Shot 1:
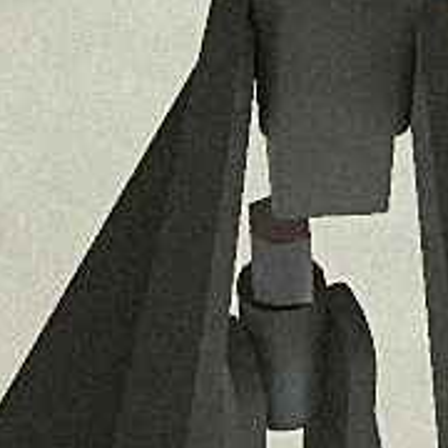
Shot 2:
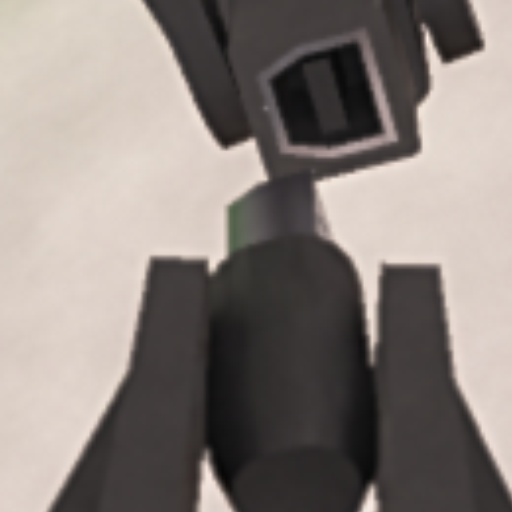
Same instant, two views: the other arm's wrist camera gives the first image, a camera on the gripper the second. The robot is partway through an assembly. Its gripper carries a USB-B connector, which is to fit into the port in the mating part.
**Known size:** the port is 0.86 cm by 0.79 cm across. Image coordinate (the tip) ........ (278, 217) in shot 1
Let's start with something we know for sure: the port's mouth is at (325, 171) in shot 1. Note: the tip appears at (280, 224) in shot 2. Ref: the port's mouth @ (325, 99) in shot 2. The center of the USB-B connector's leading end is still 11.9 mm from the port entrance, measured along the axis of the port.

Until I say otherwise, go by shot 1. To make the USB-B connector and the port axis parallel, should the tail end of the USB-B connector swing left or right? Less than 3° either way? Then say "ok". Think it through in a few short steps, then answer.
Tip at (278, 217)
30 mm back along its center line: (284, 368)
If it were straight, that would be at (276, 369)
The difference has a component of 7.6 px right
At about 7.36 px/mm, that's 7.6 / 7.36 = 1.0 mm
Its tail end leans asin(1.0 / 30) = 2° that way, so its tip points left
Answer: ok

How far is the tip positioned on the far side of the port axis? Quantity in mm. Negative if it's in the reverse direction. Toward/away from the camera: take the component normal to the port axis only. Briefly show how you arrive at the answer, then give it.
Shot 1: tip at (278, 217), port at (325, 171)
Shot 2: tip at (280, 224), port at (325, 99)
Let g be the gap along the axis, d the offset away from shot 1's camera, and s the offset to the right in shot 1
s ≈ -5.4 mm
In shot 1 it looks 5.8 mm out along the axis: 0.7 g - 0.71 d - 0.02 s = 5.8
In shot 2 it looks 9.6 mm out along the axis: 0.39 g + 0.86 d - 0.32 s = 9.6
Solving: g = 11.9 mm, d = 3.7 mm
Answer: 3.7
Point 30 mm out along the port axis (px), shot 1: (318, 337)
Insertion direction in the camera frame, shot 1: [0.03, -0.78, -0.63]
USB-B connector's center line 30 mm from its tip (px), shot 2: (292, 421)
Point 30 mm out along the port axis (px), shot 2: (330, 269)
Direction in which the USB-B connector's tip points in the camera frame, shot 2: [-0.02, -0.47, 0.88]
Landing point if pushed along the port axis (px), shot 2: (281, 160)
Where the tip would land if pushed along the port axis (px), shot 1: (279, 147)
